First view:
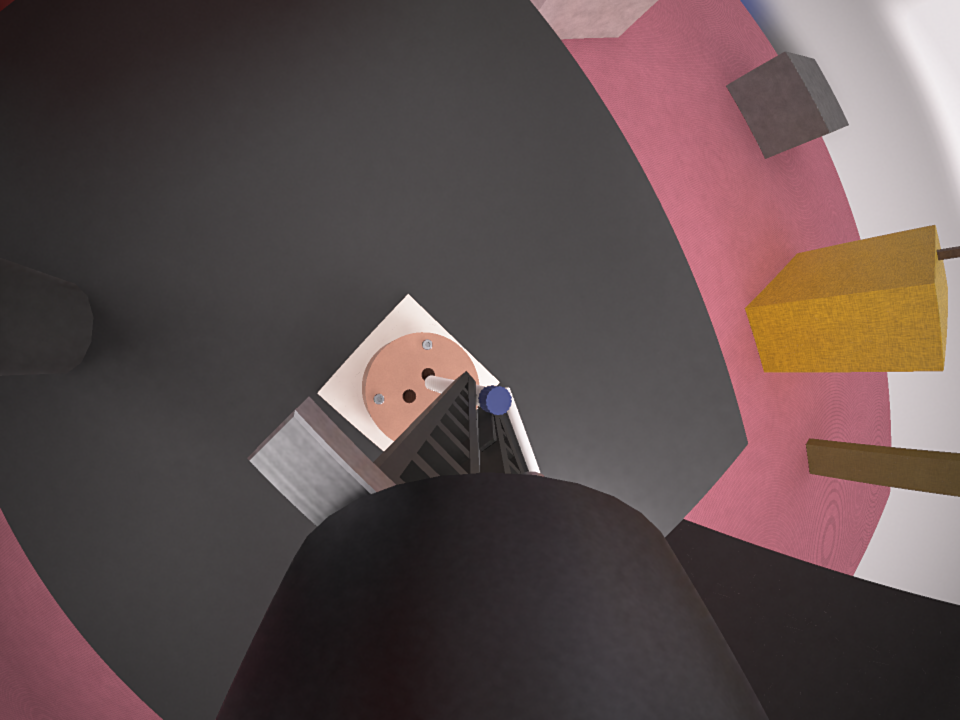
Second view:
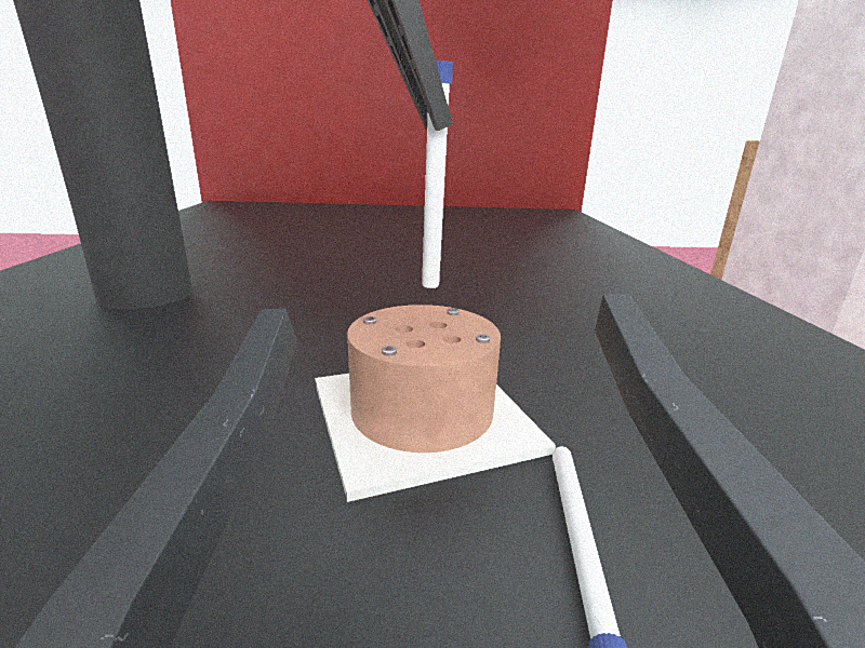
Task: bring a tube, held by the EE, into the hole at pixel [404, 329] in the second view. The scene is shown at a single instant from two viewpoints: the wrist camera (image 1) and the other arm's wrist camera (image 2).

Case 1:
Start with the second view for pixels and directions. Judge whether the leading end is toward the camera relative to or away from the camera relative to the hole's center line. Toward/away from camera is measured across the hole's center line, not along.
away
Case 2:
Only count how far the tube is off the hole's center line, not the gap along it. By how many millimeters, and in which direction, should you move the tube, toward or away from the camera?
3.5 mm toward the camera
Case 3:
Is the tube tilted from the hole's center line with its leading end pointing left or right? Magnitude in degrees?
left, 1°
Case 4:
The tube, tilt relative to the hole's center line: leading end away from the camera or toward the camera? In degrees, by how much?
away, 3°
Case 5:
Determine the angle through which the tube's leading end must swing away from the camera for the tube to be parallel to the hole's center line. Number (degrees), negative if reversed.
-3
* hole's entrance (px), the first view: (409, 396)
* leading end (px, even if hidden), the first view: (431, 382)
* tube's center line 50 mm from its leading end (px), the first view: (459, 390)
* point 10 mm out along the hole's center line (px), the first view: (412, 397)
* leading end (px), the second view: (430, 285)
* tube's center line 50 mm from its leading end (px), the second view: (435, 176)
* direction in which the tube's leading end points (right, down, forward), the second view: [-0.04, 0.90, 0.43]
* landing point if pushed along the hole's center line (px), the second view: (429, 326)
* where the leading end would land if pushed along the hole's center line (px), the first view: (423, 381)
